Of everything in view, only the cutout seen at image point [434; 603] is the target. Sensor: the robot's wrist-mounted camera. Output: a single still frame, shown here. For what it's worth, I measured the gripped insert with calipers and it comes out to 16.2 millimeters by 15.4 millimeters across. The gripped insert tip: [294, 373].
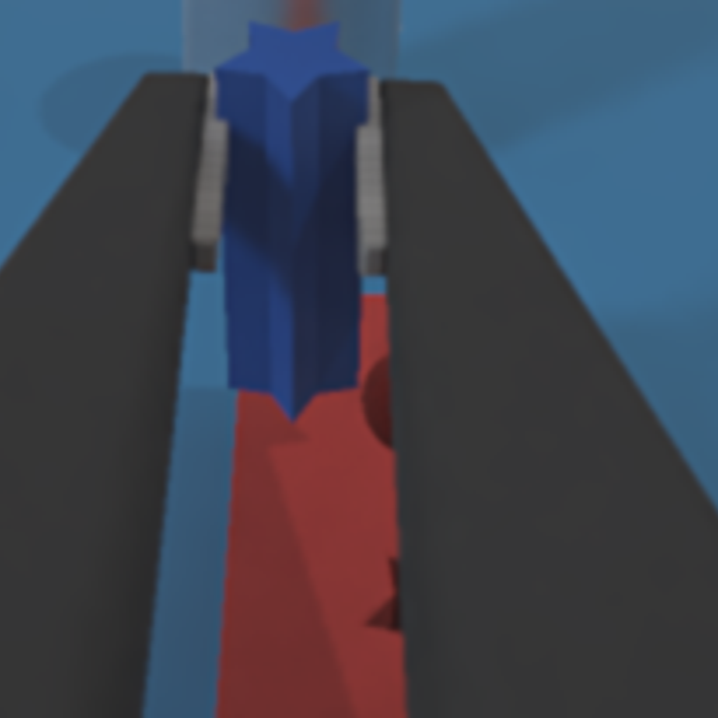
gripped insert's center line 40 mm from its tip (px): [293, 112]
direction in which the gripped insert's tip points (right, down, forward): [-0.03, 0.80, 0.60]
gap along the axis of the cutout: 11 mm
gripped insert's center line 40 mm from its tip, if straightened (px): [303, 108]
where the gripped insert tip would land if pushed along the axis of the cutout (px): [292, 435]
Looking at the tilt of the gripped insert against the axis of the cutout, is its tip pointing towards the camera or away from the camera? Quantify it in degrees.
away, 1.4°
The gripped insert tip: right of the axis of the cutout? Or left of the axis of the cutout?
left
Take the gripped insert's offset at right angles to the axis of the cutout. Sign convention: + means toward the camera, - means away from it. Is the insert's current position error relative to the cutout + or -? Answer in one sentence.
The error is -.
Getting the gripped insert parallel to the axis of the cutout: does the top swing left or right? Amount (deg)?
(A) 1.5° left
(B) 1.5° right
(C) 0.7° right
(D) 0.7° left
B
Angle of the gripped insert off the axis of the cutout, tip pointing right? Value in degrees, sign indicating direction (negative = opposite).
1.5
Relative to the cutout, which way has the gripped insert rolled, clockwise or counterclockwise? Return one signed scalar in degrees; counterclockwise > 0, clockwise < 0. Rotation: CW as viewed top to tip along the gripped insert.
0.0
